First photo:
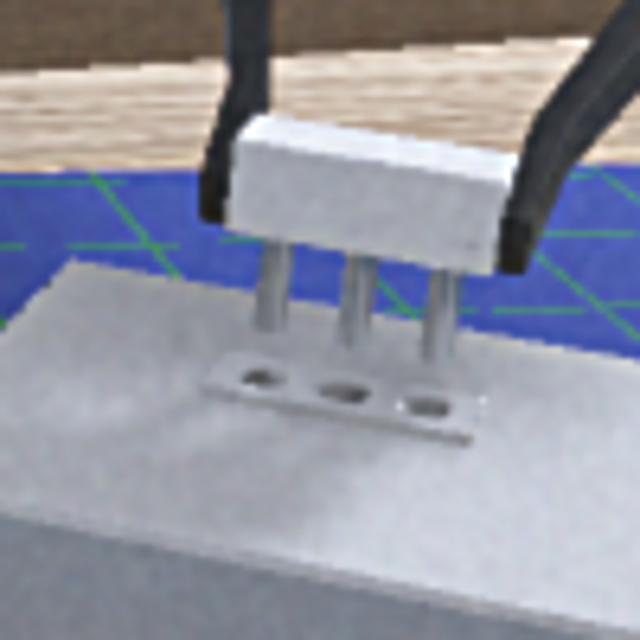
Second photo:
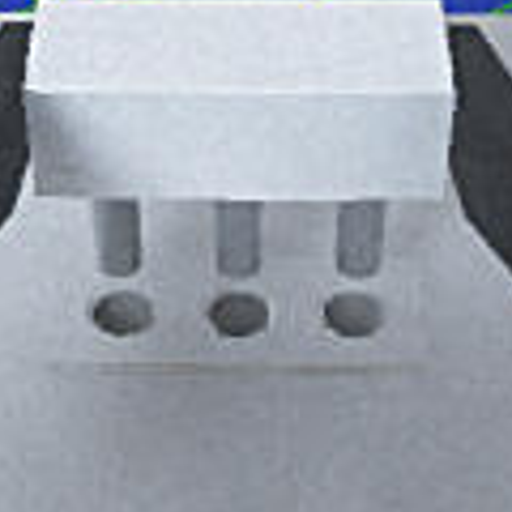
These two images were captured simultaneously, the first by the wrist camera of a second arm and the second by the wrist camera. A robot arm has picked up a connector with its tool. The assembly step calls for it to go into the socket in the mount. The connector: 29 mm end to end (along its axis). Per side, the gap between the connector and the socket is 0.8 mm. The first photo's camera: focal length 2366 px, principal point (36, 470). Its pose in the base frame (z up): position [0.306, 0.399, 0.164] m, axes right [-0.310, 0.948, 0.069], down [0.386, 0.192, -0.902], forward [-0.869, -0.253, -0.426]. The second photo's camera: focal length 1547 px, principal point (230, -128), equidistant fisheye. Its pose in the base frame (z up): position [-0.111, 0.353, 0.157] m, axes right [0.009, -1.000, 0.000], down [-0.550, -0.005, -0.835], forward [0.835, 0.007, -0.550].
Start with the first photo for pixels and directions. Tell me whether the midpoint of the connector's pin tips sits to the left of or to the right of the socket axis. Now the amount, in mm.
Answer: 0.0 mm

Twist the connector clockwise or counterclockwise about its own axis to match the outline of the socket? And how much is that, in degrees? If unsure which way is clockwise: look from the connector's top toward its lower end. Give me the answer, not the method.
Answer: 0°
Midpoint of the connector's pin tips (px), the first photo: (351, 342)
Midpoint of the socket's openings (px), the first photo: (344, 391)
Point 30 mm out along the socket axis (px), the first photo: (371, 191)
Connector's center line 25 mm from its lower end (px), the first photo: (374, 173)
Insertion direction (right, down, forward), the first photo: [-0.07, 0.90, 0.43]
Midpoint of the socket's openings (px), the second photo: (238, 309)
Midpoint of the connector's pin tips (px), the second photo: (238, 262)
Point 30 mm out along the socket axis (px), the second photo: (239, 95)
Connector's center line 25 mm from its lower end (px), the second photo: (239, 74)
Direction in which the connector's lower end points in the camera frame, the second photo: [0.00, 0.84, 0.55]
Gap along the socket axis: 7.5 mm
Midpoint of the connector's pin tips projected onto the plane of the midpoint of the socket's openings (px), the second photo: (238, 310)
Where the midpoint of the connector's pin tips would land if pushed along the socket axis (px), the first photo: (344, 391)
